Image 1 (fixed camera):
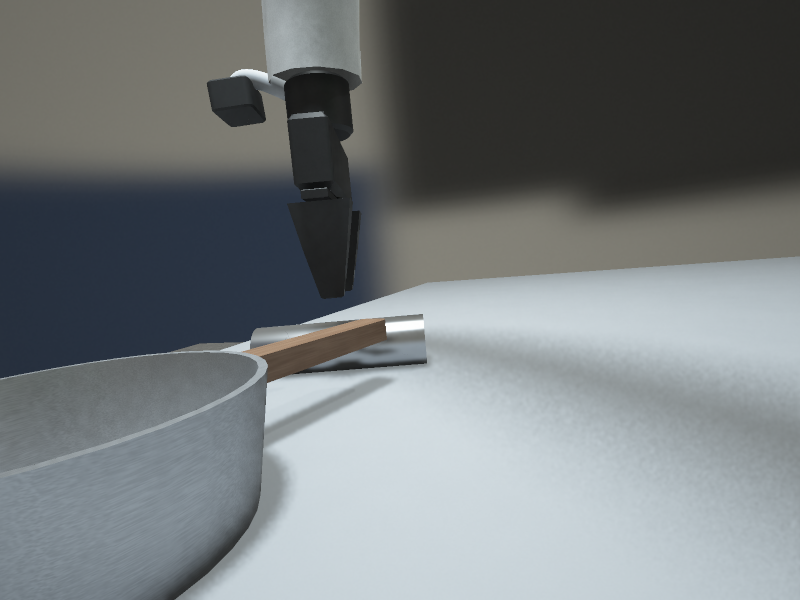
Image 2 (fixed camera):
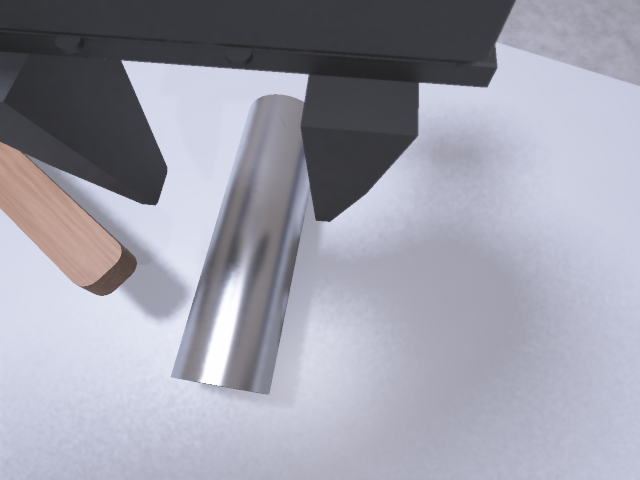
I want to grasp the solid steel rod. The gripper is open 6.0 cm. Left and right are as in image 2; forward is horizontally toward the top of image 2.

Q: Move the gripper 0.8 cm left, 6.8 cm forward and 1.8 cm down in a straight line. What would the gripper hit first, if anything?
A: Nothing
